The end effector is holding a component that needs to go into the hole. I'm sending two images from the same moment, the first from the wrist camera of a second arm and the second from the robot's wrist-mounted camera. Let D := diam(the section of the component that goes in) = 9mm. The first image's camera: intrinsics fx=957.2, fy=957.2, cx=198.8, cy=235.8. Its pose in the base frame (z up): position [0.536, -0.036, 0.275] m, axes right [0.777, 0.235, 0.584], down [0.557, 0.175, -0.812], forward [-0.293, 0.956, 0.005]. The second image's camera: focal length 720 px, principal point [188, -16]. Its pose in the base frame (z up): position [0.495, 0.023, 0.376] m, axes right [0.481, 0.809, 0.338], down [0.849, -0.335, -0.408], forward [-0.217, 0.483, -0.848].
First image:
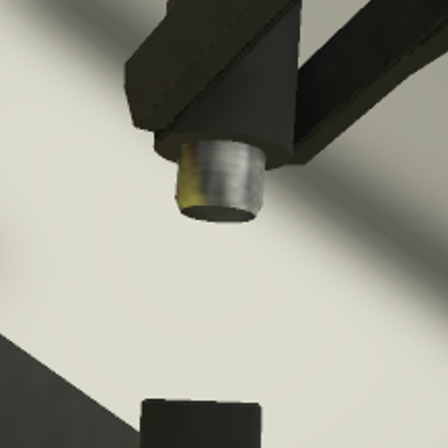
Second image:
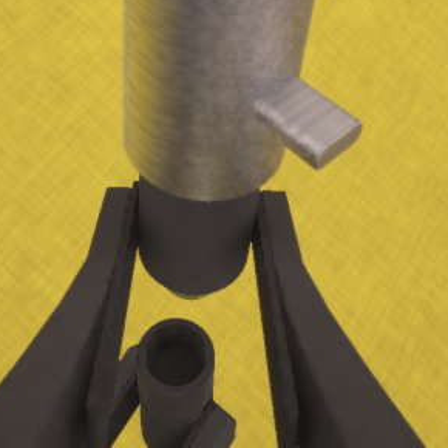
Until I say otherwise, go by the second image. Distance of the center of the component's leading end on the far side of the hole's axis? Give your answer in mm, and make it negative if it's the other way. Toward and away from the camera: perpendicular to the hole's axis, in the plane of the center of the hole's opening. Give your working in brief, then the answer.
The second image: leading end at [190, 273], hole at [175, 354]
The first image: leading end at [217, 214], hole at [201, 400]
Let g be the gap along the axis, d the offset away from the second image's camera, and s the offset to the right in the second image
s ≈ 2.1 mm
In the second image it looks 9.6 mm out along the axis: 0.46 g + 0.89 d - 0.02 s = 9.6
In the first image it looks 18.8 mm out along the axis: 1.0 g = 18.8
Solving: g = 18.8 mm, d = 1.1 mm
Answer: 1.1
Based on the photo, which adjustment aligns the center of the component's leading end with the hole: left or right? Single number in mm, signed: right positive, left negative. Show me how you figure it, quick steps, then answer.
Leading end at [190, 273], hole at [175, 354]
Gap along the axis ≈ 18.8 mm
Pushed straight in, it lands at [189, 347]
Its miss has a component of 14.0 px right
Scale that way ≈ 6.72 px/mm
Offset = 14.0 / 6.72 = 2.1 mm
Answer: -2.1
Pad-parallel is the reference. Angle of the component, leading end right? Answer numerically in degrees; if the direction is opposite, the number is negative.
-3
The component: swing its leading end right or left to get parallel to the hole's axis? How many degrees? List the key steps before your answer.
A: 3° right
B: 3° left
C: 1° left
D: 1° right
Leading end at [190, 273]
30 mm back along its center line: [206, 114]
If it were straight, that would be at [192, 113]
The difference has a component of 13.9 px right
At about 9.06 px/mm, that's 13.9 / 9.06 = 1.5 mm
Its back end leans asin(1.5 / 30) = 3° that way, so its leading end points left
Answer: A
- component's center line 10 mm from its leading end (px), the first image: [225, 121]
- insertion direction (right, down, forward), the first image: [-0.04, 0.98, -0.17]
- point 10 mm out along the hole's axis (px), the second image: [175, 316]
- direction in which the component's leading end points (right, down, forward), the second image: [-0.06, 0.82, 0.58]
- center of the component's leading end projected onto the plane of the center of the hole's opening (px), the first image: [210, 401]
